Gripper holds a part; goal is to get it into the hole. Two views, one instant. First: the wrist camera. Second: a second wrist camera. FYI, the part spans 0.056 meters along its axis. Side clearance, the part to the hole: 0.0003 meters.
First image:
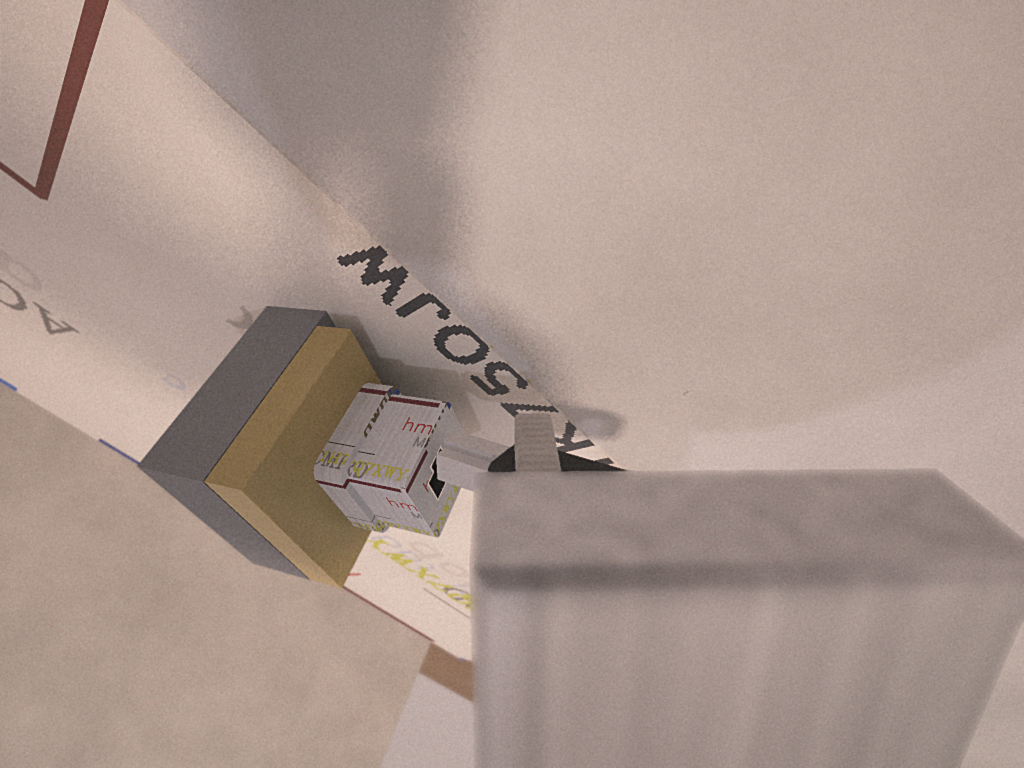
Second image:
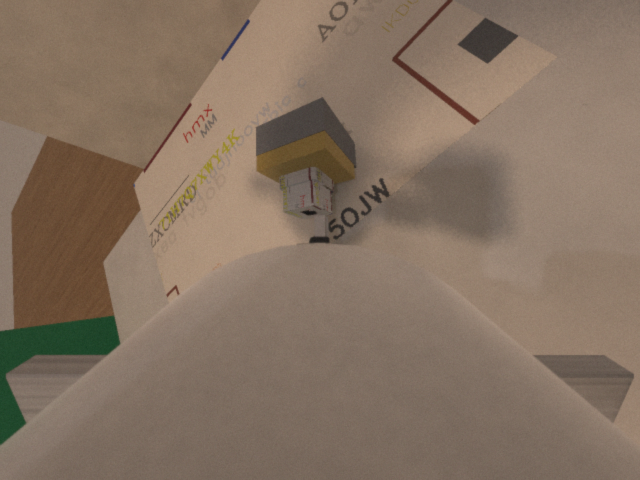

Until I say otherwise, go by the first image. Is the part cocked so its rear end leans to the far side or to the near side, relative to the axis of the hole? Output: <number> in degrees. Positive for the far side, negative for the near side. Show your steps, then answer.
If it were straight, the part would be seen about 63° from end-on
It's seen about 57° from end-on
Its rear end leans 63 - 57 = 6° to the near side, so its tip points to the far side
Answer: -6
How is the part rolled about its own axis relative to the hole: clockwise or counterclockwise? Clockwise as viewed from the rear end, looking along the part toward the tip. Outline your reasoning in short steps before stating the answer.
Across its tip, its midline runs from (450, 439) to (452, 471)
Matched to the hole, that would run from (445, 444) to (457, 466)
So it's rolled about 28° clockwise
Answer: Clockwise
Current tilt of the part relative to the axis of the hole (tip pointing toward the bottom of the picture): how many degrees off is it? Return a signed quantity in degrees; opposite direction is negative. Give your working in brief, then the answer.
Tip at (451, 455)
10 mm back along its center line: (486, 467)
If it were straight, that would be at (489, 462)
The difference has a component of 5.2 px toward the bottom of the picture
At about 4.4 px/mm, that's 5.2 / 4.4 = 1.2 mm
Its rear end leans asin(1.2 / 10) = 7° that way, so its tip points toward the top of the picture
Answer: -7
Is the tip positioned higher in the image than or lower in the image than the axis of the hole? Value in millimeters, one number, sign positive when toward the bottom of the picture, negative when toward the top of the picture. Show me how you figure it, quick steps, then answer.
Tip at (451, 455), hole at (442, 470)
Gap along the axis ≈ 5.4 mm
Pushed straight in, it lands at (431, 452)
Its miss has a component of 15.8 px toward the top of the picture
Scale that way ≈ 4.13 px/mm
Offset = 15.8 / 4.13 = 3.8 mm
Answer: -3.8
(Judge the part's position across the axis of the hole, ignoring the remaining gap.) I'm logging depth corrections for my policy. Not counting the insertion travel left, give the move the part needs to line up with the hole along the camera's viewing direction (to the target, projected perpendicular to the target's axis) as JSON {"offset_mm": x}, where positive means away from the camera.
{"offset_mm": 7.6}
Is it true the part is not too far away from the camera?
Yes
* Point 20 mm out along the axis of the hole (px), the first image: (516, 484)
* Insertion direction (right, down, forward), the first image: [-0.92, -0.11, 0.38]
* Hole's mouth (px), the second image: (308, 212)
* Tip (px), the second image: (319, 218)
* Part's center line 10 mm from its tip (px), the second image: (319, 232)
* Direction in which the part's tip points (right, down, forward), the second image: [-0.01, -0.95, 0.31]
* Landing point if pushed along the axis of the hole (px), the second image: (319, 210)
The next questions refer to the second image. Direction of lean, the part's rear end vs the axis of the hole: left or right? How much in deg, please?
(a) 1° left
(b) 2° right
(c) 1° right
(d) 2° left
d
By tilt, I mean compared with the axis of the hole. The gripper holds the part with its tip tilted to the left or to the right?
The tip is tilted to the right.
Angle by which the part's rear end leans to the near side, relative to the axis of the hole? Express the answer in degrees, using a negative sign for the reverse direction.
9
